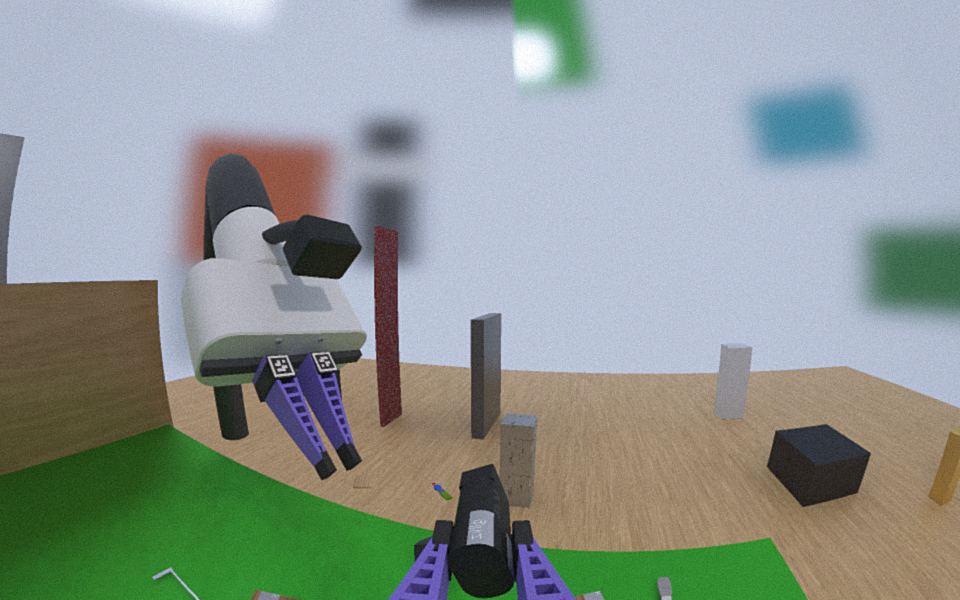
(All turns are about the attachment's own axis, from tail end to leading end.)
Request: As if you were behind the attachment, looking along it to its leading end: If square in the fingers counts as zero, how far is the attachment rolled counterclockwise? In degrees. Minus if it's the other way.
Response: 20
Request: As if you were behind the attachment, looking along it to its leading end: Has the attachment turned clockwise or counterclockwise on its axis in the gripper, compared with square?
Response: counterclockwise
